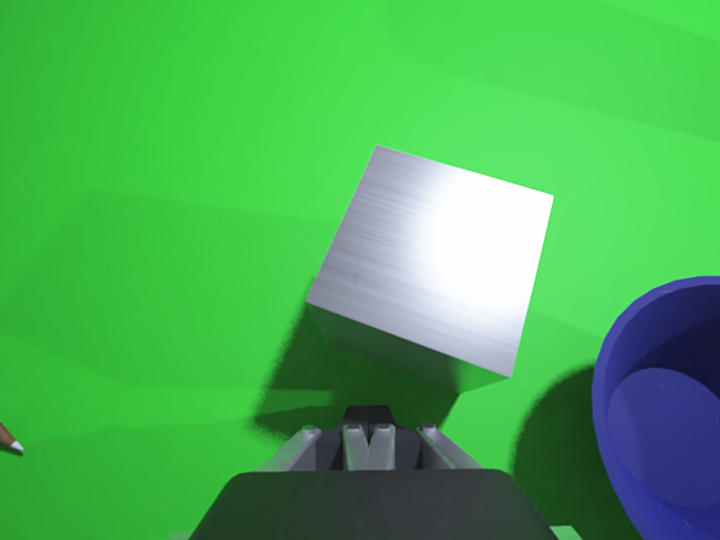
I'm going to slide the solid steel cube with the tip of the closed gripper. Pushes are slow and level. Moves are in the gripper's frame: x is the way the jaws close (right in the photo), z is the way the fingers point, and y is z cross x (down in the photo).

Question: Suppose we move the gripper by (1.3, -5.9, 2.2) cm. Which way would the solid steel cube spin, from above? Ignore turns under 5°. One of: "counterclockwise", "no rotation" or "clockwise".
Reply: clockwise
